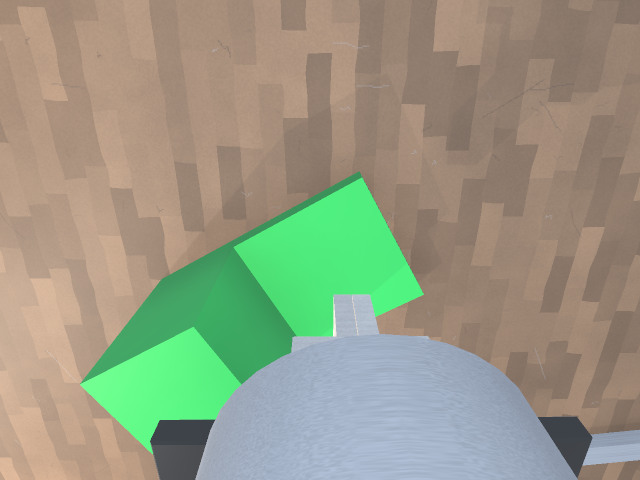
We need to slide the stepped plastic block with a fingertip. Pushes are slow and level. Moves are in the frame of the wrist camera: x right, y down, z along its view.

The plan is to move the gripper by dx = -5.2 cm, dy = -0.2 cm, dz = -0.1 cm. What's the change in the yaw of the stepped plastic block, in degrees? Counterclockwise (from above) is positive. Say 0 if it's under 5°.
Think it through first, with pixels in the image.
The push goes from (350, 318) to (188, 314).
In the image, it goes mostly left.
The center of mass is at (242, 335). Projected to the push's height, it's at (231, 375).
The push's line passes above the center of mass.
Pushing left, above the center of mass, turns it counterclockwise.
Answer: 29

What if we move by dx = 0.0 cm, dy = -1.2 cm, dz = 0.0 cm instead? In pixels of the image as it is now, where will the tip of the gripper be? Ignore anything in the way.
(350, 280)
